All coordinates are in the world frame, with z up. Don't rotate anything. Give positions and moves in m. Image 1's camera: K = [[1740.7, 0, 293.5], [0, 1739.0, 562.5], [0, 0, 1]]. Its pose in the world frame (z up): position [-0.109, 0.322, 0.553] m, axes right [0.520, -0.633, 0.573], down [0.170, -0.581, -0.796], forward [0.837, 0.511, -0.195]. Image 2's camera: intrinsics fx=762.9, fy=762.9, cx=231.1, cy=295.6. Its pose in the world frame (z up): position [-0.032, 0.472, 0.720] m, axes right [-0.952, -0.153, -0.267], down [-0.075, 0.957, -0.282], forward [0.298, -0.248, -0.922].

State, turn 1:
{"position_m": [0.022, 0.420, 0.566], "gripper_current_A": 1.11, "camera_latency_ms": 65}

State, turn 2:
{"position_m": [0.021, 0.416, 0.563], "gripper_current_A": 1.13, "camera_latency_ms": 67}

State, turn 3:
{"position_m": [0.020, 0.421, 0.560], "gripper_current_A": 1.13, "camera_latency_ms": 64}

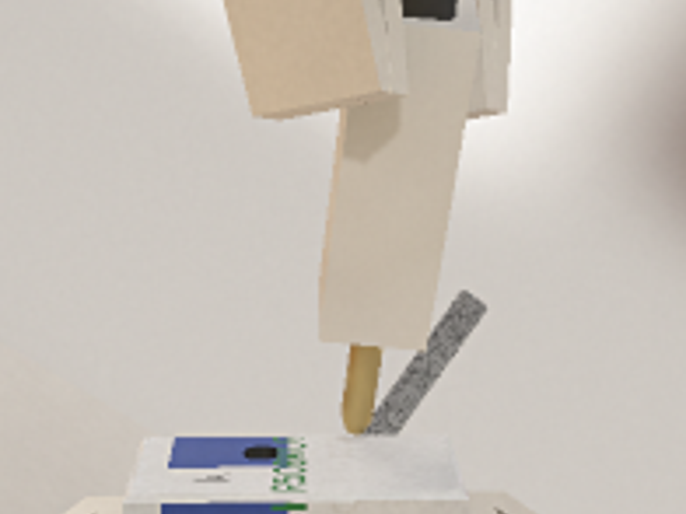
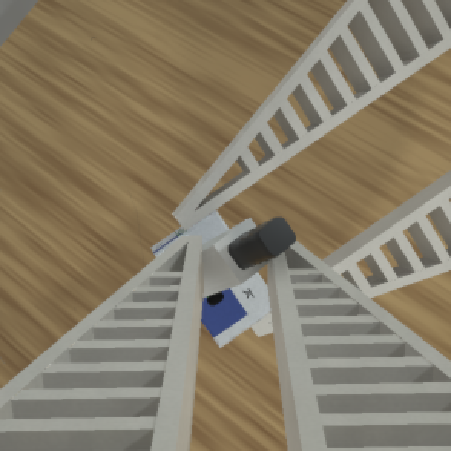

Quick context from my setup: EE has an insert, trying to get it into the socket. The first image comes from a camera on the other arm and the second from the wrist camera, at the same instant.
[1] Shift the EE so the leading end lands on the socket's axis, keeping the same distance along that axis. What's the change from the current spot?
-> [-0.007, 0.004, -0.006]
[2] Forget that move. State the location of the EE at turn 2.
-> [0.021, 0.416, 0.563]
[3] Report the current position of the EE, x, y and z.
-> [0.020, 0.421, 0.560]
